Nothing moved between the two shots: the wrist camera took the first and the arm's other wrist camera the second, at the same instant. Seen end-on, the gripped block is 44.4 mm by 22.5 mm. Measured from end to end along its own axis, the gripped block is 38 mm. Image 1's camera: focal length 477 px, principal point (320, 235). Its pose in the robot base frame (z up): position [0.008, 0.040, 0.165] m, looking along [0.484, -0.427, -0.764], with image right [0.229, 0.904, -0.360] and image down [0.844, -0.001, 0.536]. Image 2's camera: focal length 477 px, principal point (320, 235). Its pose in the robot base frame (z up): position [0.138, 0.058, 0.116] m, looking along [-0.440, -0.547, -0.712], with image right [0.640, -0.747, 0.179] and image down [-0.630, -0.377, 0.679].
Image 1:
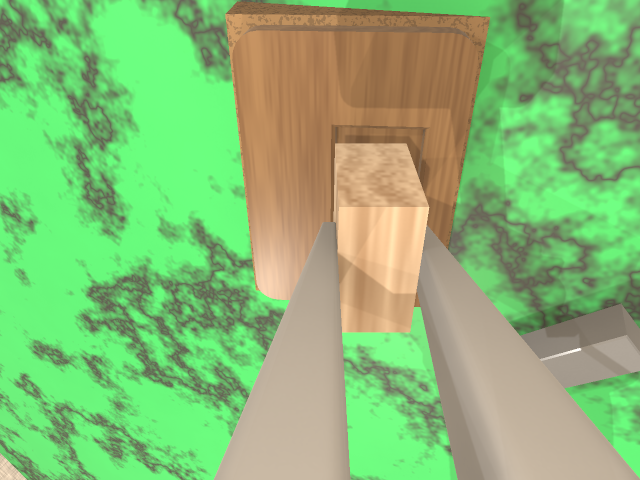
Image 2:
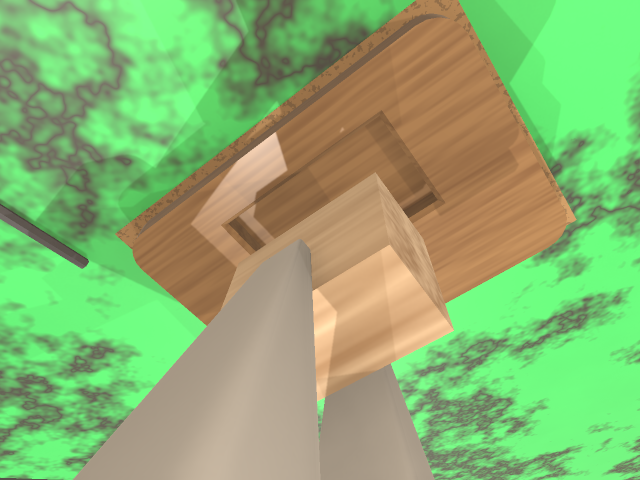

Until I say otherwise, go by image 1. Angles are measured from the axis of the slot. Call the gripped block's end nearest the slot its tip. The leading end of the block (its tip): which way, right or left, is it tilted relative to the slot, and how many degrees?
Left, 5°

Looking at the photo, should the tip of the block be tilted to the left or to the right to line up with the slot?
To the right.

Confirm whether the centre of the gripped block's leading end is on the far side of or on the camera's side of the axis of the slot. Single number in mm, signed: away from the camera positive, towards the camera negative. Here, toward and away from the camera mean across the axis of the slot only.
-4.1

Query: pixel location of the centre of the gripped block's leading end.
(366, 204)

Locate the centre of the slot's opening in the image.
(375, 197)

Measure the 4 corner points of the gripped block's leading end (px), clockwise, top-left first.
(335, 143), (406, 143), (394, 256), (332, 256)

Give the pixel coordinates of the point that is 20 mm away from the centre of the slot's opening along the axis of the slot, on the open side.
(375, 227)

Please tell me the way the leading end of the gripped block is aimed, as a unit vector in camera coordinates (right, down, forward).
[0.00, -0.57, 0.82]

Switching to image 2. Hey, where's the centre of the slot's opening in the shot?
(332, 214)

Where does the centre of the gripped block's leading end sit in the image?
(329, 251)

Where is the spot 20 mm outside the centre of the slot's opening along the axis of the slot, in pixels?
(334, 252)

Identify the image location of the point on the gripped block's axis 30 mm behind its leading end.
(325, 319)

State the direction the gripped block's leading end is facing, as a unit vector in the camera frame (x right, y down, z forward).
[0.04, -0.45, 0.89]

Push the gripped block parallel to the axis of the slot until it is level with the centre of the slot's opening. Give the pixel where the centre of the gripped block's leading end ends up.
(327, 229)

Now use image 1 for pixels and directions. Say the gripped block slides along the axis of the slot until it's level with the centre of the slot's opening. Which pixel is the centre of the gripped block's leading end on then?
(367, 187)
